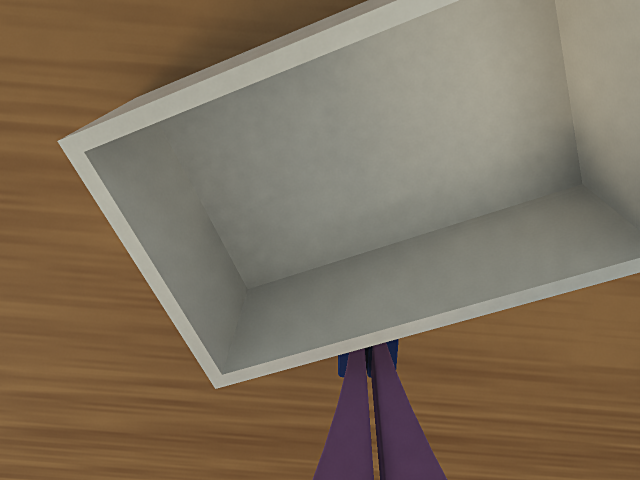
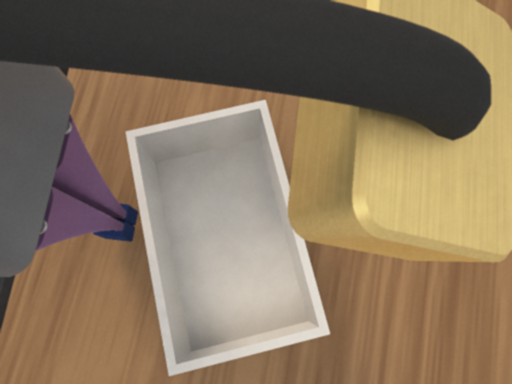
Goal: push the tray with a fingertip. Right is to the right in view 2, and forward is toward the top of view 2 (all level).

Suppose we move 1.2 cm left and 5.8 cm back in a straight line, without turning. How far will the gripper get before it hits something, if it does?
All the way
